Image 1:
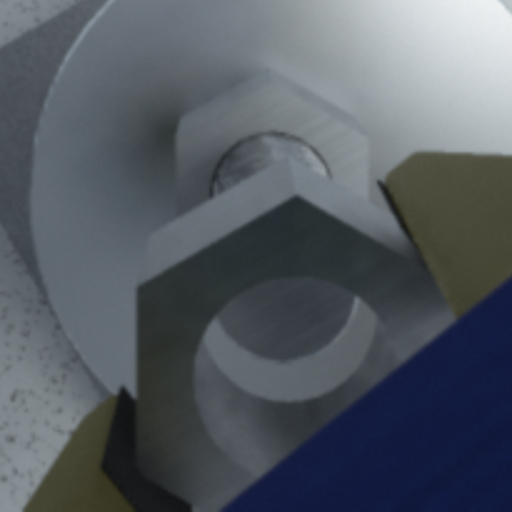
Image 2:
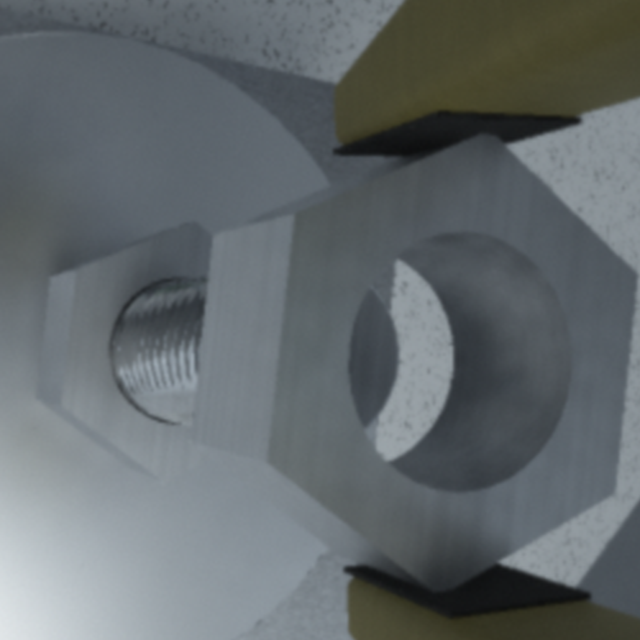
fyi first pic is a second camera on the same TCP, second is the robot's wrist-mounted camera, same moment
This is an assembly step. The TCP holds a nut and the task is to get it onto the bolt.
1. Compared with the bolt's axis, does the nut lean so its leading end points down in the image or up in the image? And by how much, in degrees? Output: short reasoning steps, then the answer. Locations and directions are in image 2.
Leading end at [359, 358]
20 mm back along its center line: [462, 362]
If it were straight, that would be at [462, 362]
The difference has a component of 0.0 px down in the image
At about 10.53 px/mm, that's 0.0 / 10.53 = 0.0 mm
Its tail end leans asin(0.0 / 20) = 0° that way
So: 0°
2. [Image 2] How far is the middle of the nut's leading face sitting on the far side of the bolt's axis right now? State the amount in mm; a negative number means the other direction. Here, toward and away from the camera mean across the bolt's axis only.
0.0
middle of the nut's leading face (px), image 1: [288, 313]
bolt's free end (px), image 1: [283, 287]
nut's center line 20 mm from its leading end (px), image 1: [296, 378]
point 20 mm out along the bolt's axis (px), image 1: [290, 344]
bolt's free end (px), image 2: [319, 355]
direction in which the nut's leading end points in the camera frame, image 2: [-0.33, -0.02, 0.94]
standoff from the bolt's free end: 10.0 mm
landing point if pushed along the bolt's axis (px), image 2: [319, 357]
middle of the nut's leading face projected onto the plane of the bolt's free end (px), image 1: [284, 287]
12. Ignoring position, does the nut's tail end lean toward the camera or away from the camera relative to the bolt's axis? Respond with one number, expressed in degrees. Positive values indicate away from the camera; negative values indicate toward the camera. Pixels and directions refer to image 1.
0
